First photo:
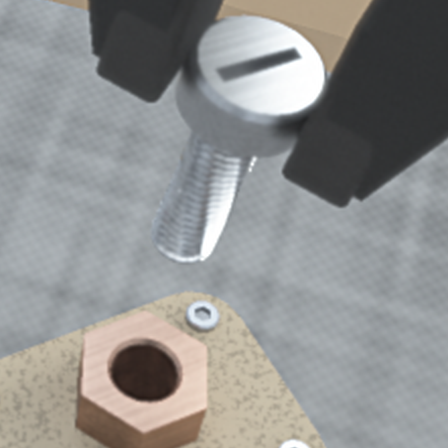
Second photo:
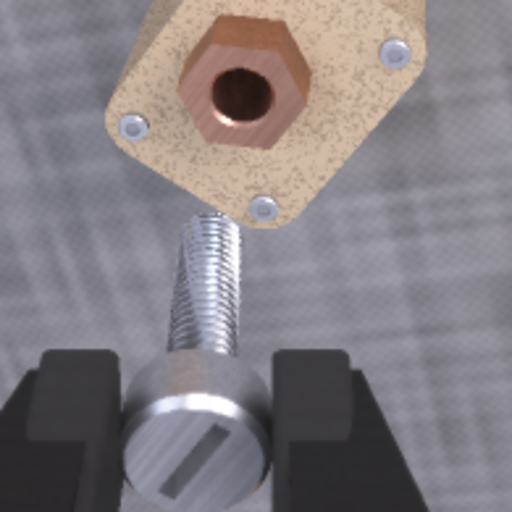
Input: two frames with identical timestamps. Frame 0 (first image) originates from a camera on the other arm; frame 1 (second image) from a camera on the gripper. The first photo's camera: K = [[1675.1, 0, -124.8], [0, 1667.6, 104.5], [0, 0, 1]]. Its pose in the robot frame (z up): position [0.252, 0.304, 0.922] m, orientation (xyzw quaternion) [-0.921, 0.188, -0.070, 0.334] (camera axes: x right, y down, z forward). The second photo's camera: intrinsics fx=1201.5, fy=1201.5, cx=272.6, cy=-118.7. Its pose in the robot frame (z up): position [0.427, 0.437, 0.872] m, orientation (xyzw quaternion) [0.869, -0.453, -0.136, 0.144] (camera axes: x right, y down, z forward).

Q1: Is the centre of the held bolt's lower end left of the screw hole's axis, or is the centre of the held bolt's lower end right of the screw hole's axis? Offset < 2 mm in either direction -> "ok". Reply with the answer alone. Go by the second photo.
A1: ok

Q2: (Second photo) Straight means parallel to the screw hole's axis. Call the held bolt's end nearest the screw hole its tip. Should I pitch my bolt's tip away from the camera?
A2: No.

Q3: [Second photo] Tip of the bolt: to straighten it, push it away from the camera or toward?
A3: Toward
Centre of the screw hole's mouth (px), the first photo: (144, 370)
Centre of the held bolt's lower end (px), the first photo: (180, 238)
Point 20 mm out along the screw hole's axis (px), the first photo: (164, 290)
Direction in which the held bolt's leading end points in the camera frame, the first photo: [-0.10, 0.61, 0.79]
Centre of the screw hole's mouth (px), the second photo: (241, 97)
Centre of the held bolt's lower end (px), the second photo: (211, 236)
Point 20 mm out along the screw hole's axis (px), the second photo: (221, 178)
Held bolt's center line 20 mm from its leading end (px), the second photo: (202, 352)
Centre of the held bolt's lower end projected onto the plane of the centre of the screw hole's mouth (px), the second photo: (244, 97)
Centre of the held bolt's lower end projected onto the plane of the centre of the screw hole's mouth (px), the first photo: (147, 371)
